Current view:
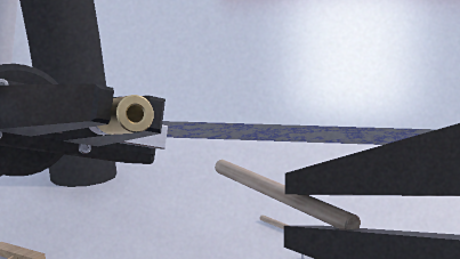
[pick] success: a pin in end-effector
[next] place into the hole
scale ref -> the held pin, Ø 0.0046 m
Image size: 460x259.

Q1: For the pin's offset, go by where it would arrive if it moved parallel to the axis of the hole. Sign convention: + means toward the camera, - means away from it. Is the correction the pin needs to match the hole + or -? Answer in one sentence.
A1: The correction is +.
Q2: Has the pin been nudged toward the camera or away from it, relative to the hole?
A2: Away from it
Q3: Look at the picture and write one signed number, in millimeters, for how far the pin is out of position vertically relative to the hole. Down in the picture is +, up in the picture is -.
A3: +17 mm
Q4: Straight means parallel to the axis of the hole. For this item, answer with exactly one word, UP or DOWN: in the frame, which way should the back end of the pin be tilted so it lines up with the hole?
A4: UP
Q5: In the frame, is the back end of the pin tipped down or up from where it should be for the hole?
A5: down
